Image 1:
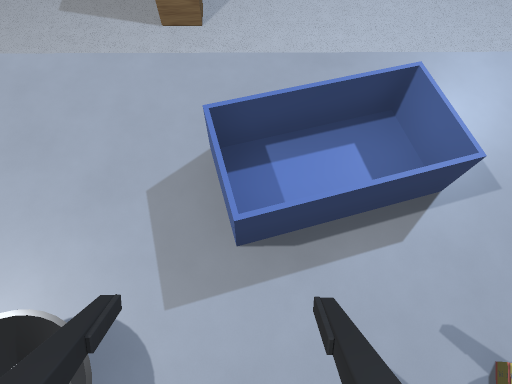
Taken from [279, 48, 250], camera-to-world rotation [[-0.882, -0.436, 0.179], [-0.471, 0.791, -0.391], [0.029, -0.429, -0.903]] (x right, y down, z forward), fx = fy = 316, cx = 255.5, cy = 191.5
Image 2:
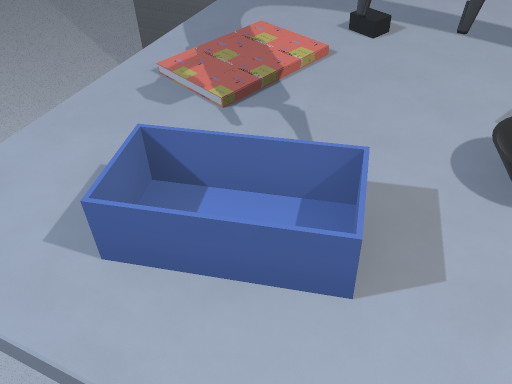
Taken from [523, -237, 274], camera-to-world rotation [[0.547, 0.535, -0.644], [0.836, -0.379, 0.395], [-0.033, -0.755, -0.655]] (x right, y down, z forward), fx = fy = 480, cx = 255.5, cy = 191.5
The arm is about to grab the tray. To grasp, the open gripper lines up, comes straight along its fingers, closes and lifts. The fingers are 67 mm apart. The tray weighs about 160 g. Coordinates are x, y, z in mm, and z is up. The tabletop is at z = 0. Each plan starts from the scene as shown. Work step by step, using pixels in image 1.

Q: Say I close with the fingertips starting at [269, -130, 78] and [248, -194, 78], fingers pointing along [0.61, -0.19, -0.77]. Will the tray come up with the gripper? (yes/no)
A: Open fingertips: [380, 103] and [431, 57]
Their height above the table: 78 mm
Way in: clear.
Between the pads: nothing. They close 22 mm short of it.
Answer: no

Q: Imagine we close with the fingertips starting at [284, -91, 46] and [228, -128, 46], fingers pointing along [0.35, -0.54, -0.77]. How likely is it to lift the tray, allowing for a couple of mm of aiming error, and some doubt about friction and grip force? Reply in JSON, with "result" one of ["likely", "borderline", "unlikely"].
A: Open fingertips: [328, 159] and [413, 153]
Their height above the table: 46 mm
Way in: a finger hits the tray at [442, 162].
Answer: {"result": "unlikely"}

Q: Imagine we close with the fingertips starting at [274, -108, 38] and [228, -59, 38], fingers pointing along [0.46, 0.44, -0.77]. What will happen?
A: Open fingertips: [345, 154] and [381, 232]
Their height above the table: 38 mm
Way in: clear.
The fingers overlap it by 30 mm from their tips.
Width at the pads: 3 mm
Once gripped, the pads press on it head-on.
Weight: about 160 g
Center of mass: [329, 156]
The pads can hold that.
Answer: It's held firmly, and lifts cleanly.

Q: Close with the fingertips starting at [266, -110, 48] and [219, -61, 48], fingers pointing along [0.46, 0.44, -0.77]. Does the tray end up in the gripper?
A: Open fingertips: [360, 149] and [399, 230]
Their height above the table: 48 mm
Way in: clear.
The fingers overlap it by 17 mm from their tips.
Width at the pads: 3 mm
Once gripped, the pads press on it head-on.
Weight: about 160 g
Center of mass: [329, 156]
The pads can hold that.
Answer: Yes.
